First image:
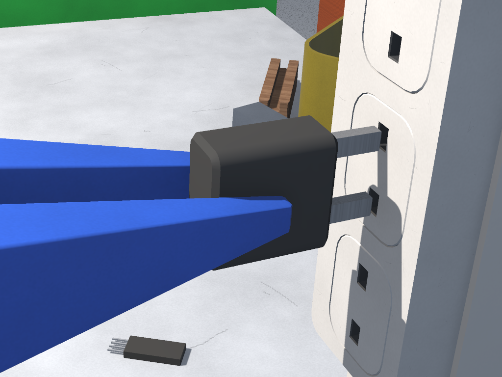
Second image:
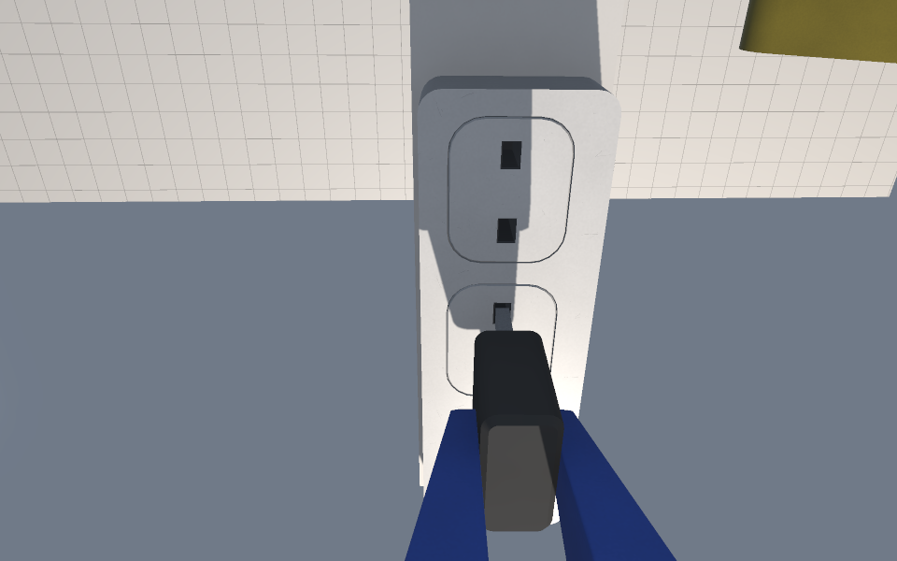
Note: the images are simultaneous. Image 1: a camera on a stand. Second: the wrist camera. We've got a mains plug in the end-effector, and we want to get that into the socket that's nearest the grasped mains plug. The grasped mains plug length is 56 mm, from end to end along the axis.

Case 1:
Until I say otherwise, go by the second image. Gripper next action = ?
It's lined up and straight, so guide it straight in.

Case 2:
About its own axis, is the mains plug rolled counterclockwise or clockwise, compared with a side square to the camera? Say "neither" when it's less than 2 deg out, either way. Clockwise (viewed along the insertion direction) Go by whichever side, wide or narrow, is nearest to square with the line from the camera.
clockwise
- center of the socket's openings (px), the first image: (377,170)
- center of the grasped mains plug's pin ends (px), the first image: (373,171)
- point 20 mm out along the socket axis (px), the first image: (318,180)
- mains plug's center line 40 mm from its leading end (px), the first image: (251,193)
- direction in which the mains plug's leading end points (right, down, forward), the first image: [0.91, -0.16, 0.39]
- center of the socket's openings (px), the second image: (500,343)
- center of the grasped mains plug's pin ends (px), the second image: (500,345)
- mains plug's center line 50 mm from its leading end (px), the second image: (516,463)
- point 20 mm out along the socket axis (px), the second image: (505,382)
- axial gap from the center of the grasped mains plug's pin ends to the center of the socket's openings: 1.5 mm
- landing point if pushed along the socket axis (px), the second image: (499,343)
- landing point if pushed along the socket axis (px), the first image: (377,170)
